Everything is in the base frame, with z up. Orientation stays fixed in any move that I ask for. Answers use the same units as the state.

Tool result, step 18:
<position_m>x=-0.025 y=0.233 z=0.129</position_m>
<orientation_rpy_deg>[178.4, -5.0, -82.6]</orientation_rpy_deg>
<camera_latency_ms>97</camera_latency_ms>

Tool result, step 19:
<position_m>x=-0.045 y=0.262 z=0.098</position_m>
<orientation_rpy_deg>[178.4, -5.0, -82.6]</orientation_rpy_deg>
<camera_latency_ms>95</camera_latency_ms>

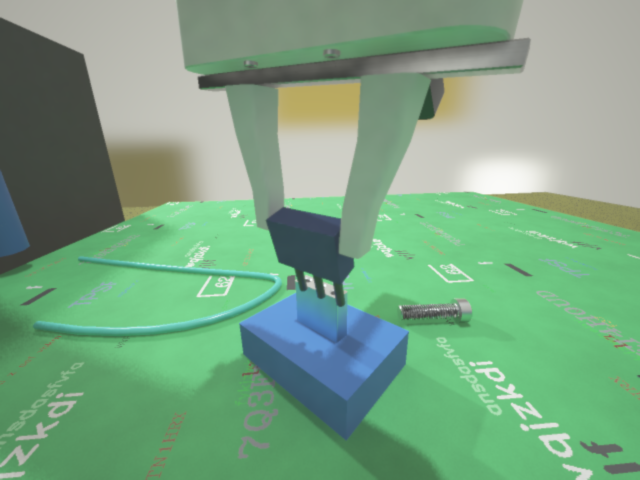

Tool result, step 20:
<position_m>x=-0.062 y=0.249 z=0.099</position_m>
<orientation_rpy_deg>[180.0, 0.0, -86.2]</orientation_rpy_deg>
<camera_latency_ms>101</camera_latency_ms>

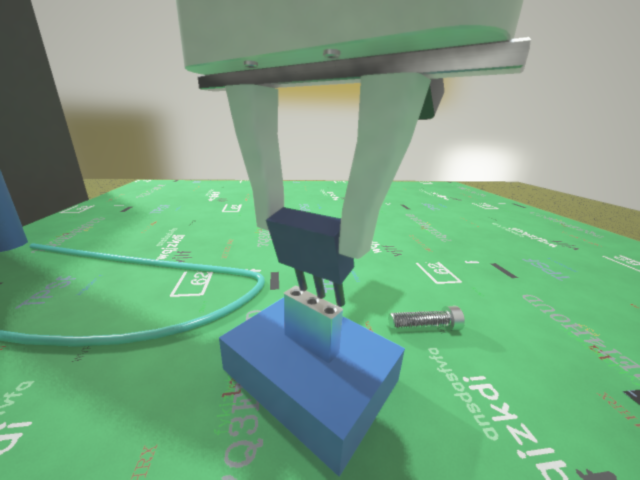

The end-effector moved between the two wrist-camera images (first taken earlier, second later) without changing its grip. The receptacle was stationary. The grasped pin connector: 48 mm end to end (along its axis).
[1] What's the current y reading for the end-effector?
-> 0.249 m

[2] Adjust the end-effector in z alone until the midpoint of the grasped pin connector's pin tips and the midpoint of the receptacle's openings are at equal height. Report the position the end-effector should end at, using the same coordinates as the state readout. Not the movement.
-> x=-0.062 y=0.249 z=0.093
